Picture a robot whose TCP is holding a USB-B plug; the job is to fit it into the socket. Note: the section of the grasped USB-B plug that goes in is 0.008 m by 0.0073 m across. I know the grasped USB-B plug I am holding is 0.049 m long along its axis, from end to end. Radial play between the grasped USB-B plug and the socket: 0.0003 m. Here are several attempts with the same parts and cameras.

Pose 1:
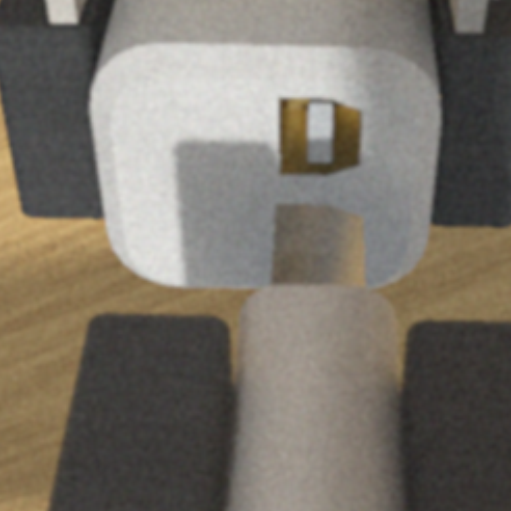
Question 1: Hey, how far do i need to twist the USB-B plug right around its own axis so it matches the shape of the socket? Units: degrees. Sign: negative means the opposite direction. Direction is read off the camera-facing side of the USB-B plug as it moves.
0
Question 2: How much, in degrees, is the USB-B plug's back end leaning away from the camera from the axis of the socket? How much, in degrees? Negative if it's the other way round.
0
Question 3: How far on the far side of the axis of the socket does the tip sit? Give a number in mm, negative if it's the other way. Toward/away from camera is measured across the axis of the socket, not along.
0

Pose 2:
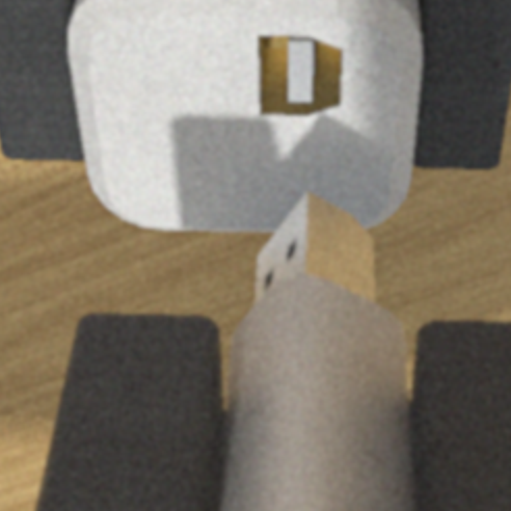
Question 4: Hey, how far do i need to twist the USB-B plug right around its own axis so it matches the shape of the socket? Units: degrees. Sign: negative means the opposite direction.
-31
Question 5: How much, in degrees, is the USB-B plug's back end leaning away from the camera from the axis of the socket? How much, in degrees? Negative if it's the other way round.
-2
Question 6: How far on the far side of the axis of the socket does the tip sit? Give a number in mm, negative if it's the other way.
4

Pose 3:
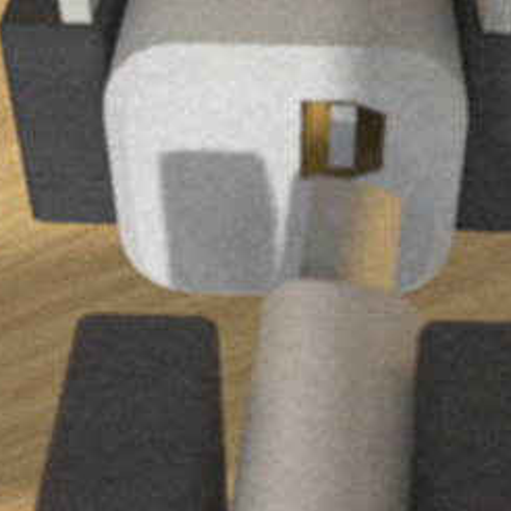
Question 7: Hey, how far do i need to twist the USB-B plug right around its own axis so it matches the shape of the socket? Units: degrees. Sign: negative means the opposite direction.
-6
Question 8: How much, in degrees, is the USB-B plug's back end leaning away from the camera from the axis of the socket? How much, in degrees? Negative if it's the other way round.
9
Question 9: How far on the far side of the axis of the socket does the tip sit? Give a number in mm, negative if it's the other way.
-1

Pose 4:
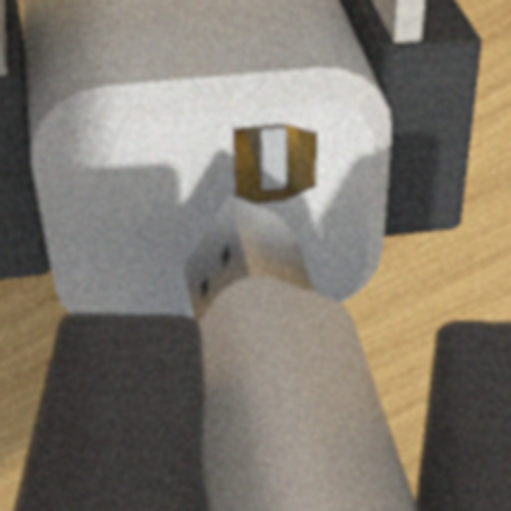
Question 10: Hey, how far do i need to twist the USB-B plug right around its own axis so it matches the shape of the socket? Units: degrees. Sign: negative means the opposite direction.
-32
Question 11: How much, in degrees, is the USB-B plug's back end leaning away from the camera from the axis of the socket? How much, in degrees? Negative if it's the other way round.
0
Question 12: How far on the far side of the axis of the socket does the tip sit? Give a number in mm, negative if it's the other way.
-1

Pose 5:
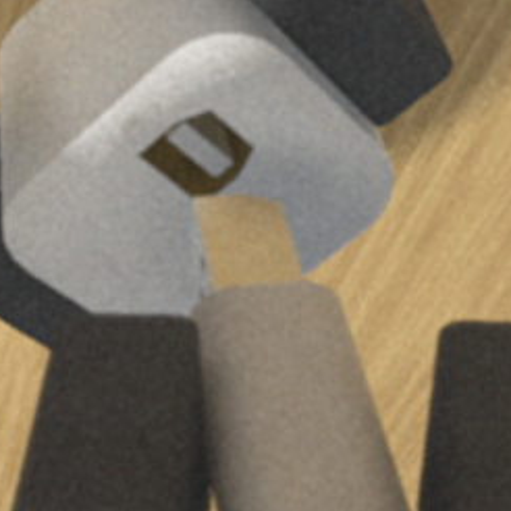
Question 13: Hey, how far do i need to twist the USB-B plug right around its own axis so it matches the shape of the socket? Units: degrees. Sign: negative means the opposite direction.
-44
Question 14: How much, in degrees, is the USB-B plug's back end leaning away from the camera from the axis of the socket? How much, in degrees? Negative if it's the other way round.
2
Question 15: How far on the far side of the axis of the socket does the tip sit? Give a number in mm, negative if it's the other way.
0

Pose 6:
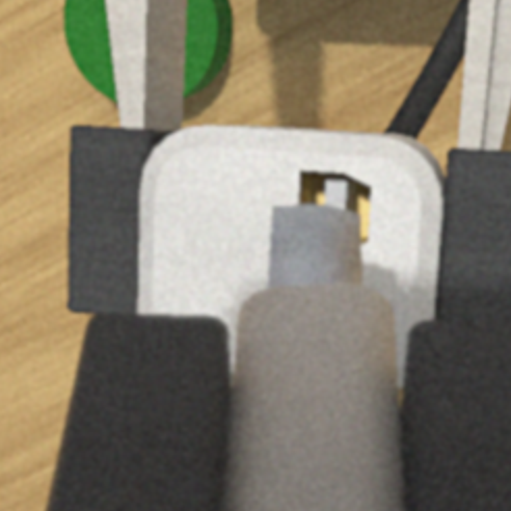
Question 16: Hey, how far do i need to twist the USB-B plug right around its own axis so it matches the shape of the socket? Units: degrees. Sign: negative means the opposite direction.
4
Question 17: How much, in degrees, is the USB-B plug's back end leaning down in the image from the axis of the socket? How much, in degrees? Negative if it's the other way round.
32
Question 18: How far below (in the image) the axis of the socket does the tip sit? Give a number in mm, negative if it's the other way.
1

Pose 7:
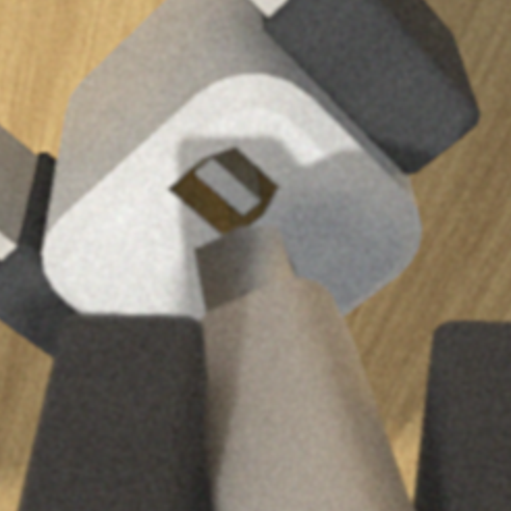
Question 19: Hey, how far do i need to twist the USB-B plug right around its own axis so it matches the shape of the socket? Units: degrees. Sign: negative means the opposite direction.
-20
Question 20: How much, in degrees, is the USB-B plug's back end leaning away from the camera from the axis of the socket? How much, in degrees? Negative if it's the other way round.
-4
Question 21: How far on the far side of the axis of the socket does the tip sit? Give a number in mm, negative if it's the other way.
0

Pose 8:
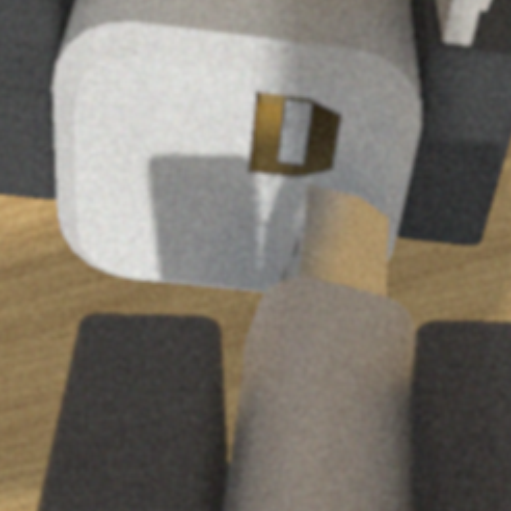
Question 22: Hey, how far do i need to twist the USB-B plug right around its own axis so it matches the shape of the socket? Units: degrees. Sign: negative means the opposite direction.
-10
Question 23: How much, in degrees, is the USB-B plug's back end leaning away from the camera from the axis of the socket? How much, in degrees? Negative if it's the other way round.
4
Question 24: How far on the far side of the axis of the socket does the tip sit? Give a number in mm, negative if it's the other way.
1
